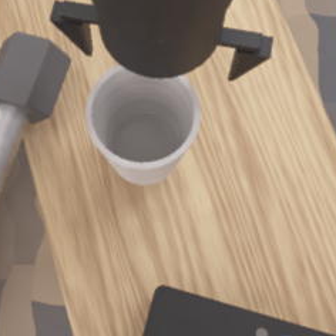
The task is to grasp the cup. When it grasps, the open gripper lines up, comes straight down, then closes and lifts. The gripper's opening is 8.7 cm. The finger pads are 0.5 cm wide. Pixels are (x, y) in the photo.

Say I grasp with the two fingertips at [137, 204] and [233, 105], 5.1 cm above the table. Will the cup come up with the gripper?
No
